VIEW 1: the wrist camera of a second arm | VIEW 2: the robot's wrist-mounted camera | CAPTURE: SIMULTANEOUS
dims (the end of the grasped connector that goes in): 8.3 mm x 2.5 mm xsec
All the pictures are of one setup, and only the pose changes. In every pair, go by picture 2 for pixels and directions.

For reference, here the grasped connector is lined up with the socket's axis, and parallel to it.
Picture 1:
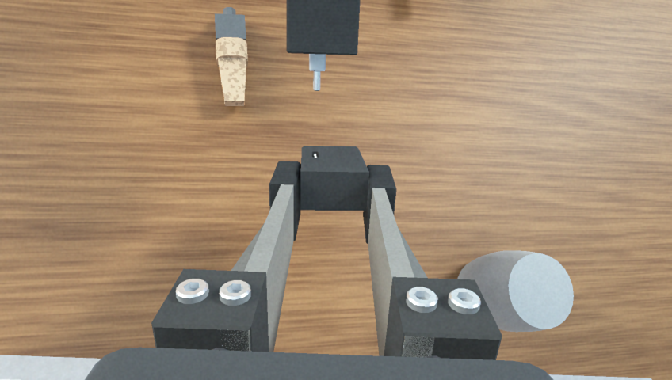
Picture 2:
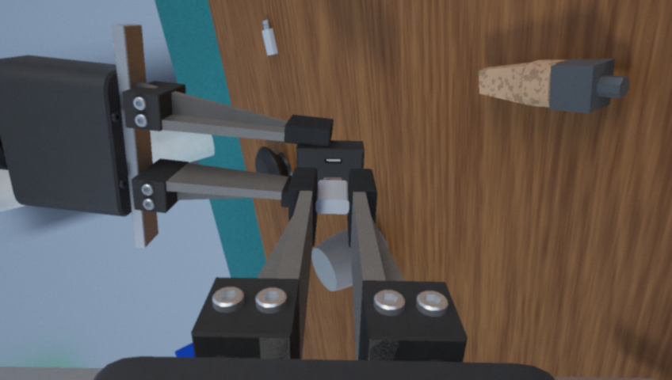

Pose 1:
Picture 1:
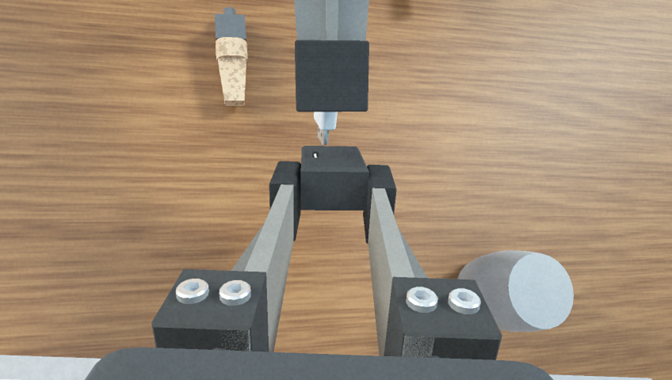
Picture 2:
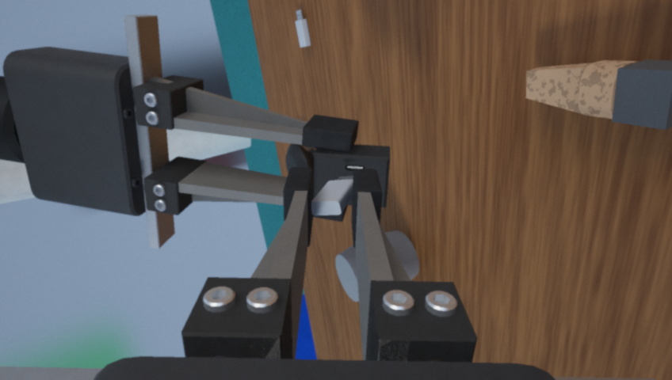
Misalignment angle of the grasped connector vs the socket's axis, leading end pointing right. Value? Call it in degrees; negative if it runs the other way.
13
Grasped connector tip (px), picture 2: (347, 178)
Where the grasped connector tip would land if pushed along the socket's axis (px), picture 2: (349, 173)

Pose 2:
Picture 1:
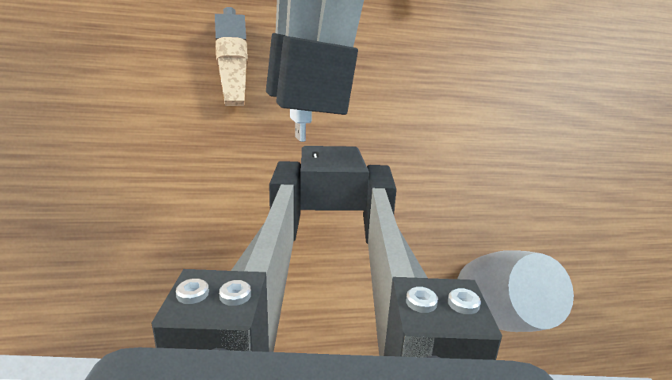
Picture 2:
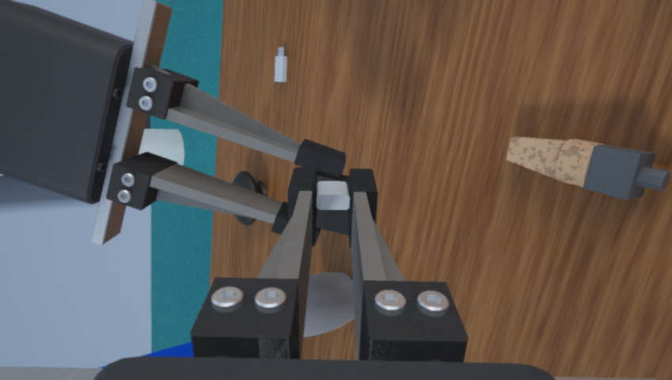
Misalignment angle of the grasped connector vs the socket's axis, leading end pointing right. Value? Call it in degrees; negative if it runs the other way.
0
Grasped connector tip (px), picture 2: (331, 183)
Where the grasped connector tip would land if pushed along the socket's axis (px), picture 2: (331, 179)

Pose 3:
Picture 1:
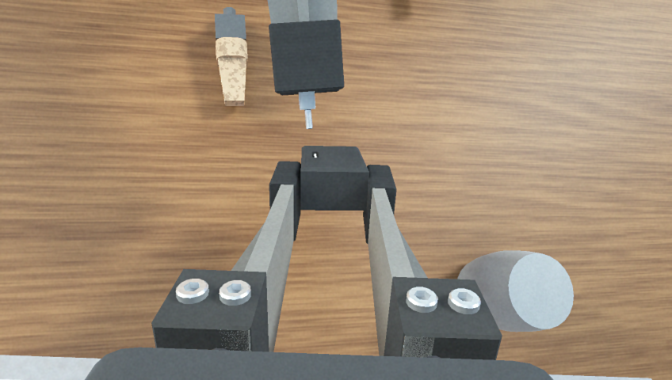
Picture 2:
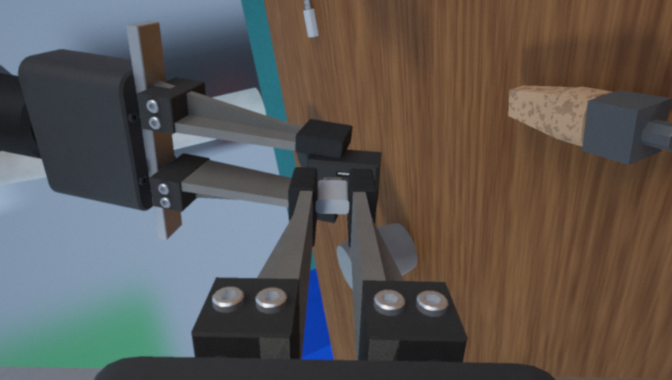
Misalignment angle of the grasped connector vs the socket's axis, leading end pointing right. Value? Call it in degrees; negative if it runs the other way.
-7
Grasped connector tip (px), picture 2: (333, 179)
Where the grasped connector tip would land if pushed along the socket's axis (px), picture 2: (337, 168)

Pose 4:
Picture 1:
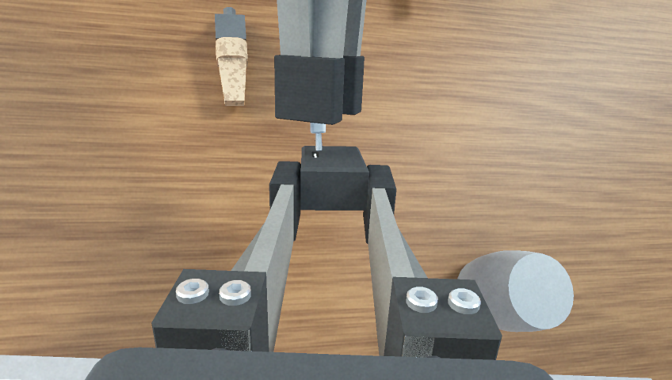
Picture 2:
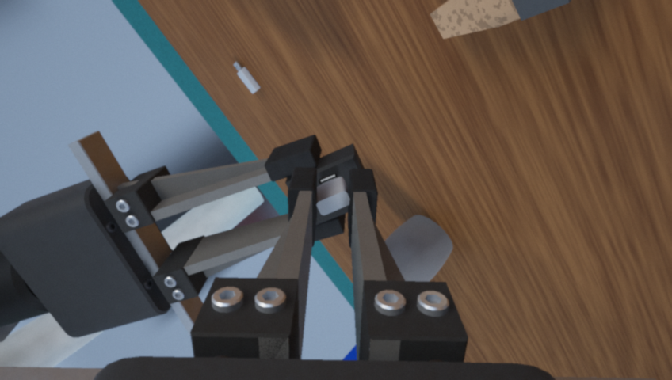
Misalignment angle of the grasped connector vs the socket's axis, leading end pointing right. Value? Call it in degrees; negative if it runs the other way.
-3
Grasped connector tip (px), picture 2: (330, 182)
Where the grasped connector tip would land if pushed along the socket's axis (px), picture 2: (330, 180)

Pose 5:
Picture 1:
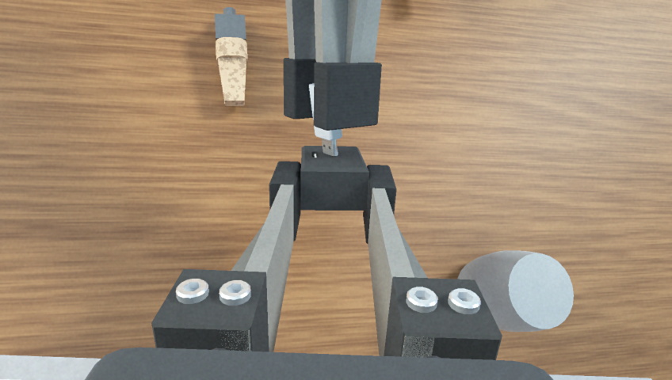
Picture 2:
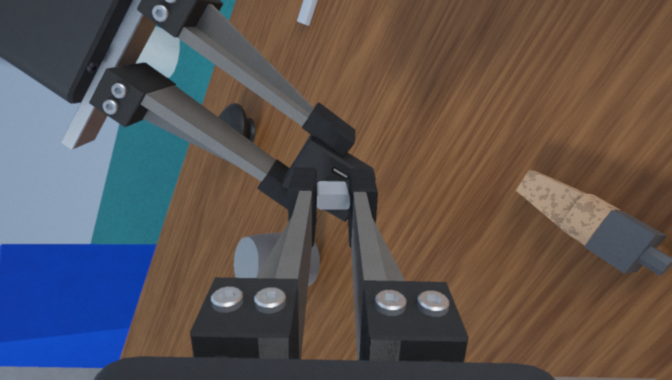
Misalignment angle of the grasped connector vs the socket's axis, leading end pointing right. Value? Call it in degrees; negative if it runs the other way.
-3
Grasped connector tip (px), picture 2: (330, 183)
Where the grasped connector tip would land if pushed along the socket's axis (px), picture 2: (330, 183)
